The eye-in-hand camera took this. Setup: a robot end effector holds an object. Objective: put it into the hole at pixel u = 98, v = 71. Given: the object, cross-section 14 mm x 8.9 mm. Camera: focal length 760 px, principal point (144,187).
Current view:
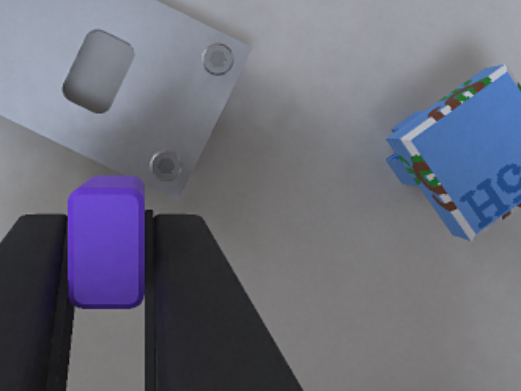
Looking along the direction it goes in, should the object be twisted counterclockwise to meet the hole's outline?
No.

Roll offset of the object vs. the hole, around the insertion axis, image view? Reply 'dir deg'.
ccw 25.9

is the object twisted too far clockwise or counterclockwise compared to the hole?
counterclockwise

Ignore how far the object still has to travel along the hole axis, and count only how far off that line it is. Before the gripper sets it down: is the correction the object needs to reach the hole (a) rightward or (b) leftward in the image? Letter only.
b

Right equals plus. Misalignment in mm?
5.1 mm

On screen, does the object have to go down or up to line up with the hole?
Up

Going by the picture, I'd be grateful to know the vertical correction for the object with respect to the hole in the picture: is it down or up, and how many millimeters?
Up, 26.3 mm

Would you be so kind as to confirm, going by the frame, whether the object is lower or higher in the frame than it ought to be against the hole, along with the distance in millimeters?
Lower, 26.3 mm
